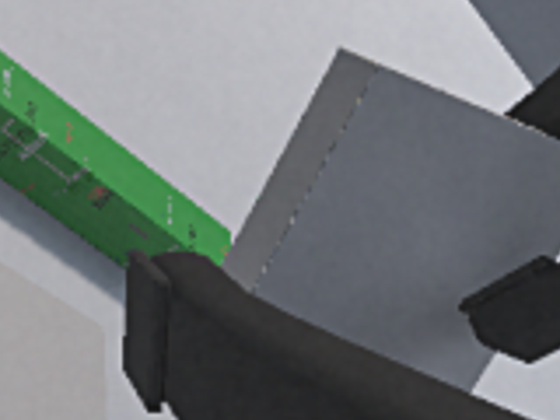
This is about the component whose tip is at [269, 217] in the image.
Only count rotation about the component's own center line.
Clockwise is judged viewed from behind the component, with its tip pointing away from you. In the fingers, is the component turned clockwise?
yes

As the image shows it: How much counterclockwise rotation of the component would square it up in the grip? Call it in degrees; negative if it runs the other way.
-28.8
